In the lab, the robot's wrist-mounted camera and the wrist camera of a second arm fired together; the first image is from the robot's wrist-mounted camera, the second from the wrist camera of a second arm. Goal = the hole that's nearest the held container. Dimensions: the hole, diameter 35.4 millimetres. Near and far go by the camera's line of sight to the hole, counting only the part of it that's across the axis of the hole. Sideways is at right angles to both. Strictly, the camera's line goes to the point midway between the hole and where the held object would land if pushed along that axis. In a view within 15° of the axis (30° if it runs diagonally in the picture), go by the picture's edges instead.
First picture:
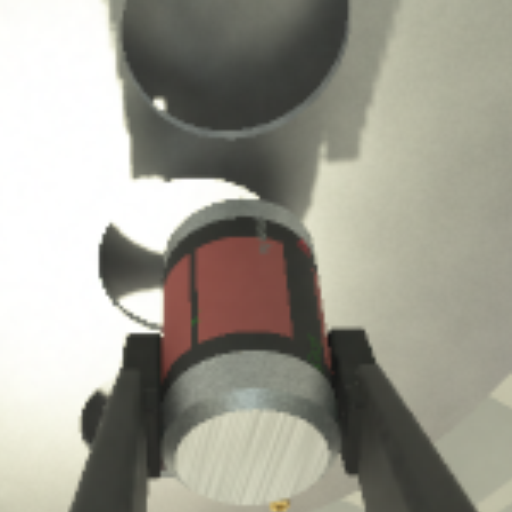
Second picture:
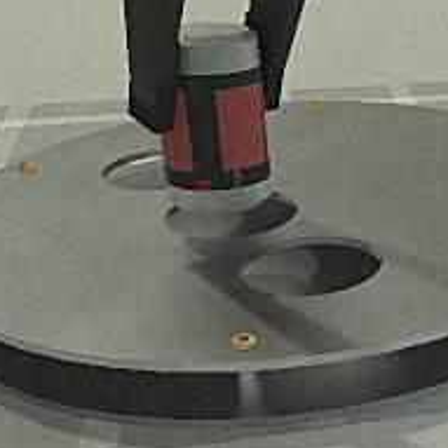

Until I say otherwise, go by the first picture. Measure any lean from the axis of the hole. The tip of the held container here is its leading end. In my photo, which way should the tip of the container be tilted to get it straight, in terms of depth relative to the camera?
Away from the camera

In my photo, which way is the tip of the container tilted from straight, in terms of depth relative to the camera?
Toward the camera

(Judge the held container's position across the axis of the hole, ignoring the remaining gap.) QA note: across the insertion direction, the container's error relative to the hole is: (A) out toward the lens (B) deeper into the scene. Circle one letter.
A

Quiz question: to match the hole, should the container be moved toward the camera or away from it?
Away from it

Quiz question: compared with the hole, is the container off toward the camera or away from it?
Toward it

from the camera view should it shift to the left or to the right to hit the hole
to the left

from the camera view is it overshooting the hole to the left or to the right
to the right

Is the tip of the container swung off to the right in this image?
Yes.
